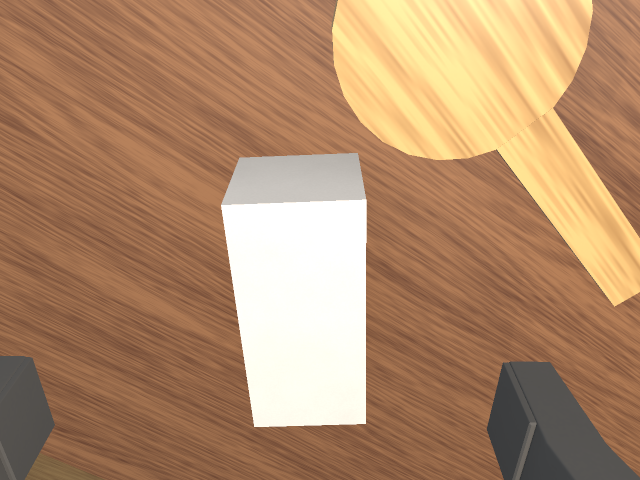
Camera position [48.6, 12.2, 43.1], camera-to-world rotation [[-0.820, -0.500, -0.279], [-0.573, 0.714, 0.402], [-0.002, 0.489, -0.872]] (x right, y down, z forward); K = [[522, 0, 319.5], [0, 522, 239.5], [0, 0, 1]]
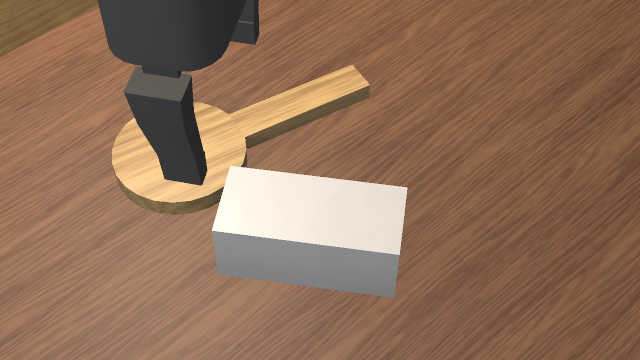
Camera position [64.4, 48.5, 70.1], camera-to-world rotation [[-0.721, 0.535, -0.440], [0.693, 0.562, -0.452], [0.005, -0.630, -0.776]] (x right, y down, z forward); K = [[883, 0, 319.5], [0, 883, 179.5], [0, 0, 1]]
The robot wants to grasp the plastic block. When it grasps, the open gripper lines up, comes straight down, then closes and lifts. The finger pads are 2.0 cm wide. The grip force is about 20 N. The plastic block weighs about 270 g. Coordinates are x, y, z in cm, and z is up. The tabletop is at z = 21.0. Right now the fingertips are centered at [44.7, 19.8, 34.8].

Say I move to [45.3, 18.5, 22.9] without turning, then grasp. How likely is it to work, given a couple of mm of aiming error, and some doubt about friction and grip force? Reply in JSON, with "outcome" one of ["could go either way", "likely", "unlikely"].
{"outcome": "unlikely"}

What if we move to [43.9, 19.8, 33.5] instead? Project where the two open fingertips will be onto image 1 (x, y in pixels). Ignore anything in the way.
[98, 365] and [500, 369]

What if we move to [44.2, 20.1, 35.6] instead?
[43, 434] and [512, 439]

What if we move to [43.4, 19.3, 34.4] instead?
[114, 384] and [544, 389]

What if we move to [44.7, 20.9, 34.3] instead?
[37, 403] and [455, 408]
